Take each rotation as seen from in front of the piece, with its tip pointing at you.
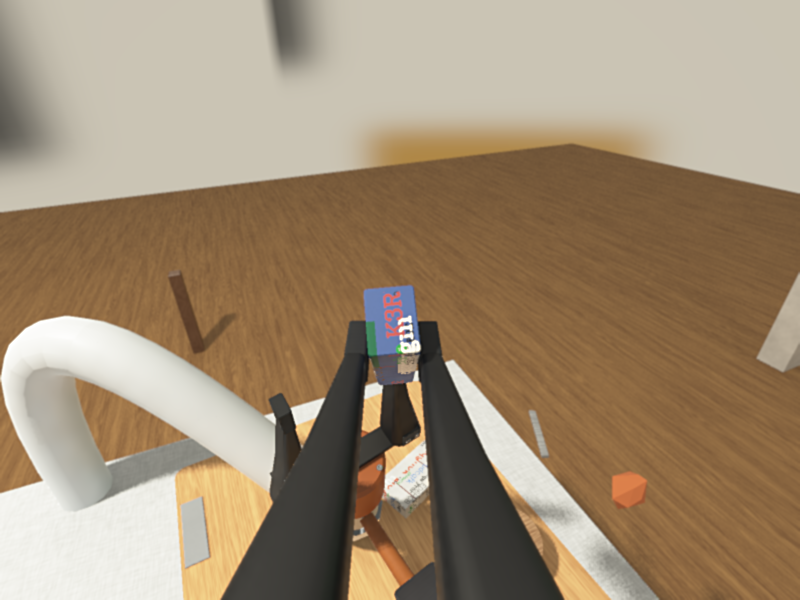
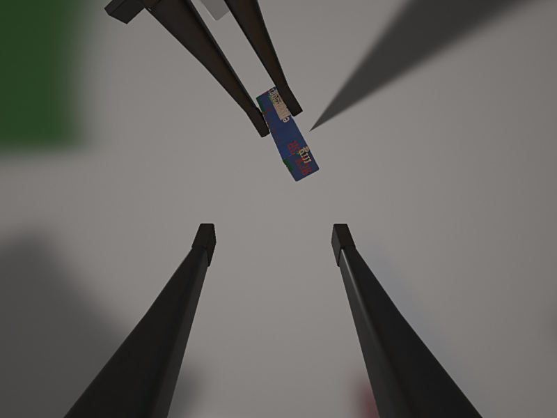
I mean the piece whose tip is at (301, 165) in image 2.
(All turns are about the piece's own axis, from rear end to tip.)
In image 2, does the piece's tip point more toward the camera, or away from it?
toward

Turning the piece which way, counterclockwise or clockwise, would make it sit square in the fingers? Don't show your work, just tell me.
counterclockwise
